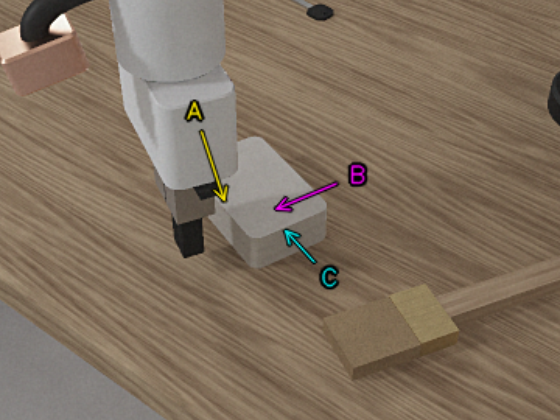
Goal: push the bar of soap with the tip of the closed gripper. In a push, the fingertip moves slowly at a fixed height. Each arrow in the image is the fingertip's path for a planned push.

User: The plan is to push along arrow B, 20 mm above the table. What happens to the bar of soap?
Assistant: It slides, and turns clockwise by about 25° (seen from above).
